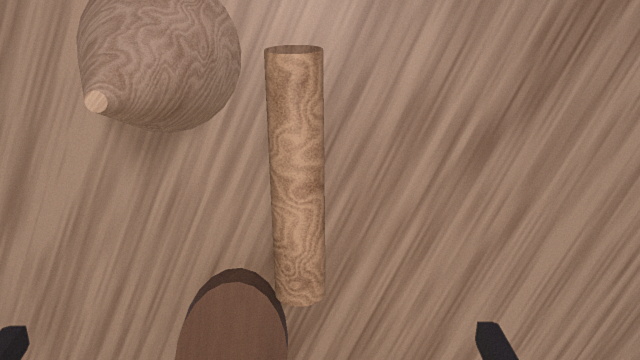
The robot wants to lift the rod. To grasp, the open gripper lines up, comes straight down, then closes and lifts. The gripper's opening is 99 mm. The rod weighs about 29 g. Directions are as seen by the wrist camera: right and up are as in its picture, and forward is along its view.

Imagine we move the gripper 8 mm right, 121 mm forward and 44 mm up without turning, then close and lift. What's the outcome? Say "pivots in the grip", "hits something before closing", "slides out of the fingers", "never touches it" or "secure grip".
secure grip

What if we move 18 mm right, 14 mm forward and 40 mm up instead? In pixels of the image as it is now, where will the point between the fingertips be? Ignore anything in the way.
(336, 156)

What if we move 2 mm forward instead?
(256, 329)
